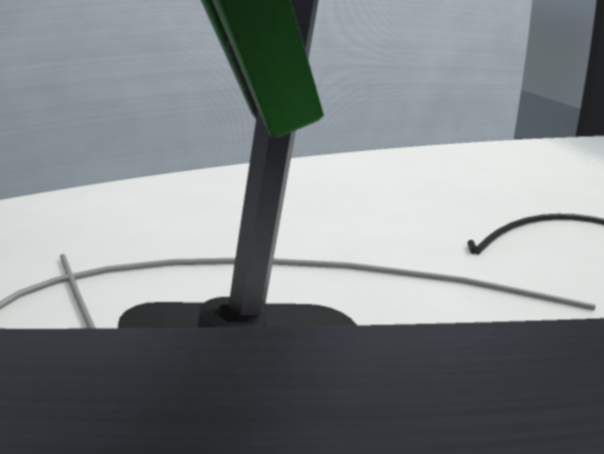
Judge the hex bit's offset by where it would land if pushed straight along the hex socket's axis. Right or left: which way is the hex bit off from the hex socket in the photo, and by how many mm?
Right, 3 mm
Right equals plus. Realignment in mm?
-3 mm
